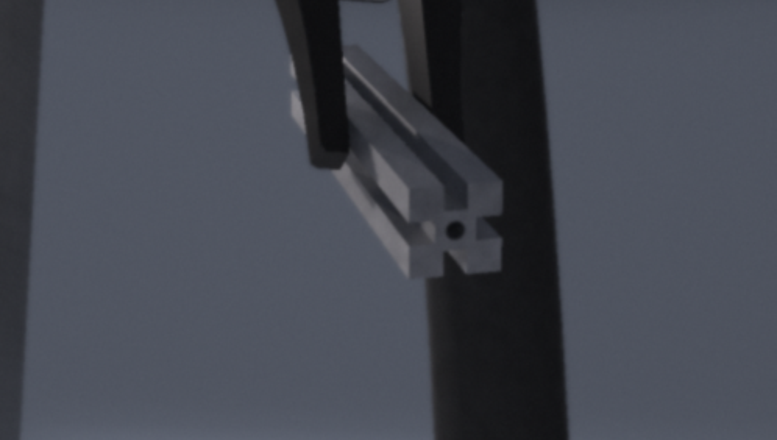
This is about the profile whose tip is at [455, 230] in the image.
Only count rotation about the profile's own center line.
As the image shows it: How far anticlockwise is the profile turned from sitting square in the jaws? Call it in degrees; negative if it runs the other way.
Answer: 8

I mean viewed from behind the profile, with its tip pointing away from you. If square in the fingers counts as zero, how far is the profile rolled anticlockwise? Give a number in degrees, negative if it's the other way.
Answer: -8

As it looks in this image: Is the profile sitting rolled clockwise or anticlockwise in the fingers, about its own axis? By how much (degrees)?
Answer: 8° anticlockwise
